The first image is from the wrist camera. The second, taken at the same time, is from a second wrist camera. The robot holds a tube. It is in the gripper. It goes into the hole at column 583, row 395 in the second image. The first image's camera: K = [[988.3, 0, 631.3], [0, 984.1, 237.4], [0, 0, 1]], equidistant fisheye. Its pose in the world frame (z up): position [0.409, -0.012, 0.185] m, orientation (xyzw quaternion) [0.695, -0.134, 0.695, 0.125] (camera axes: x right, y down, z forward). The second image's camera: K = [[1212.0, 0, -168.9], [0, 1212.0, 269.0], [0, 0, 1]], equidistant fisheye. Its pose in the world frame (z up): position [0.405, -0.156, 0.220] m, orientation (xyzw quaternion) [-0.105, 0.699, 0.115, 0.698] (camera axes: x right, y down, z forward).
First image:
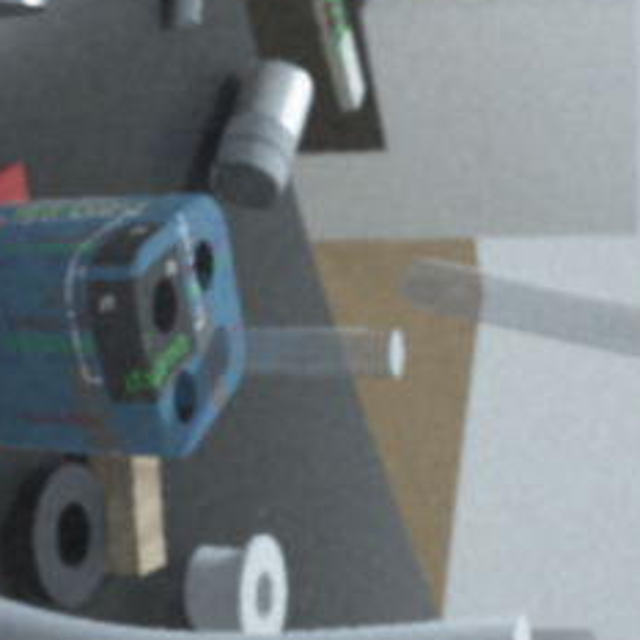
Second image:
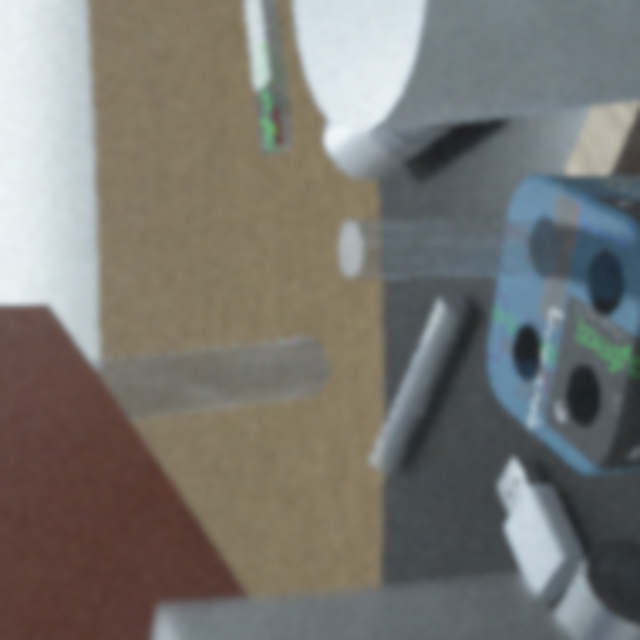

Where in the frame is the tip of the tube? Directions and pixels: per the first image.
(415, 281)
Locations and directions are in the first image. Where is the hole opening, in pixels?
(164, 305)
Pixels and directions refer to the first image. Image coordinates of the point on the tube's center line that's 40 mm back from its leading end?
(616, 325)
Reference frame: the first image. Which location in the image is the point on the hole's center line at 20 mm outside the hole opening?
(263, 306)
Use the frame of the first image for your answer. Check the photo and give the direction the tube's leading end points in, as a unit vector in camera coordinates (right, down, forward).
[-0.94, -0.17, 0.29]
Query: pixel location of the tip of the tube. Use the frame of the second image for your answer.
(312, 365)
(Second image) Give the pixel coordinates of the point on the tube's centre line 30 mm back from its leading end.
(163, 384)
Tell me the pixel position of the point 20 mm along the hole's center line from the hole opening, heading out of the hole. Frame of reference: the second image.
(484, 402)
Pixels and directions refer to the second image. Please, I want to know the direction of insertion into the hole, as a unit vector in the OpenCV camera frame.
[1.00, -0.01, 0.00]
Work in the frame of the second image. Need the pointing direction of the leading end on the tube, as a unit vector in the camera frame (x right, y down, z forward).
[0.94, -0.05, 0.34]
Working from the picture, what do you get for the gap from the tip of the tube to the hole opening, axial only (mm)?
45.2 mm
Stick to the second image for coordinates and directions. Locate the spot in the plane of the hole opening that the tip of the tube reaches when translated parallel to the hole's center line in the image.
(543, 355)
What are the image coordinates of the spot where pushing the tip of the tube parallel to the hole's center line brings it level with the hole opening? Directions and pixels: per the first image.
(195, 282)
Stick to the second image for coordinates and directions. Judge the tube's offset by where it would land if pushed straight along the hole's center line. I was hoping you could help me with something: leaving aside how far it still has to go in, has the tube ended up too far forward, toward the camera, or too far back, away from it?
back
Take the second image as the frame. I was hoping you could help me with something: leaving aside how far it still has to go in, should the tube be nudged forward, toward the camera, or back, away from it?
forward
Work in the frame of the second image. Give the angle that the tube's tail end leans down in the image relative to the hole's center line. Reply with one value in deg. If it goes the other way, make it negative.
+4
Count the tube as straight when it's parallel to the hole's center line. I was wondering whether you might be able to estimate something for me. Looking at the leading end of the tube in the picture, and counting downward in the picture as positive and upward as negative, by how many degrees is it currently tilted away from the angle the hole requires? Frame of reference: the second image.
-4°
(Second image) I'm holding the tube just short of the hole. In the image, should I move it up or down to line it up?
down
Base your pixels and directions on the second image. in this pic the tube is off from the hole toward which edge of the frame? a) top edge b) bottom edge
a
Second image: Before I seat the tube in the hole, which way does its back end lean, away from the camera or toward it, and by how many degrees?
Toward the camera, by 20 degrees.
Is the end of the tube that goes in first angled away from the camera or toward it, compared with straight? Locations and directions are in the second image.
away
